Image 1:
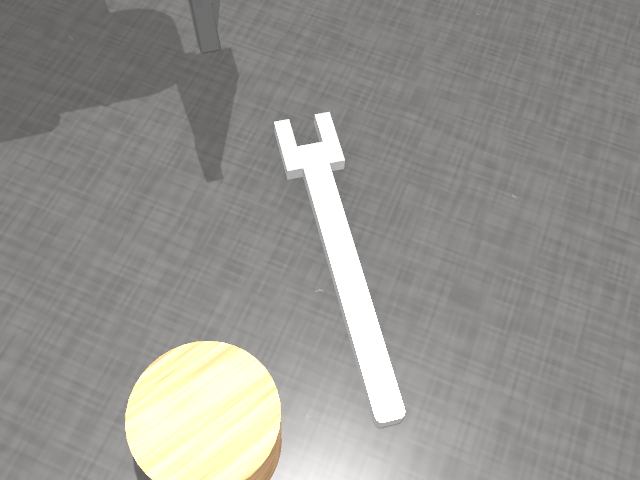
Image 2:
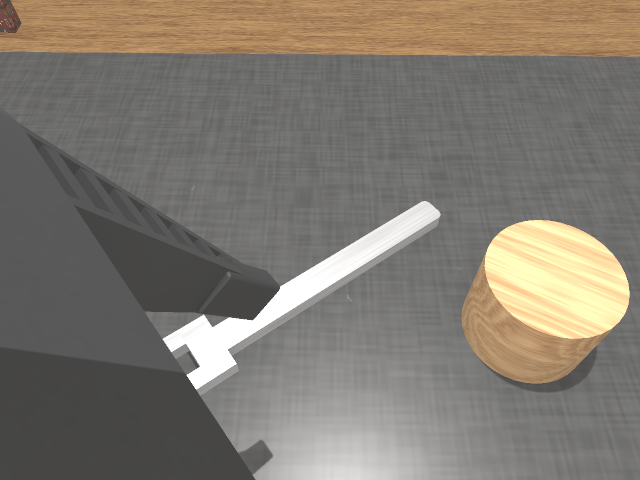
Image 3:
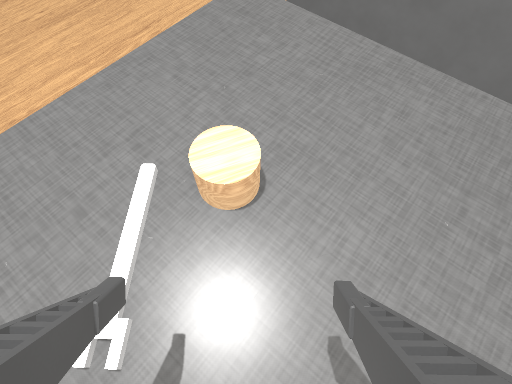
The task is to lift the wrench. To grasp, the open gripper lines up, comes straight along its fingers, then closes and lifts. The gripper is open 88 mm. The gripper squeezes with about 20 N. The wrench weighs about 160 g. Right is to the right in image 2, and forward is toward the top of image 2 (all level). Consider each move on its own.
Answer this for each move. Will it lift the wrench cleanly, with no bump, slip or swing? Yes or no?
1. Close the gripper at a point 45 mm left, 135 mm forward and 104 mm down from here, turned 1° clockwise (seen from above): No
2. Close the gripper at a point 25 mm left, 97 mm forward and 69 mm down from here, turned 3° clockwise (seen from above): No
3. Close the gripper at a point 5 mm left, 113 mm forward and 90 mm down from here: No
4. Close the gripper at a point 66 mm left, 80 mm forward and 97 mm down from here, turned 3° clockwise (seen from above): Yes
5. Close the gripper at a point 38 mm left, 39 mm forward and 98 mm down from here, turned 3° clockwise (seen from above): No
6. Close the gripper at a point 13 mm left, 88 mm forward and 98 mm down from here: Yes
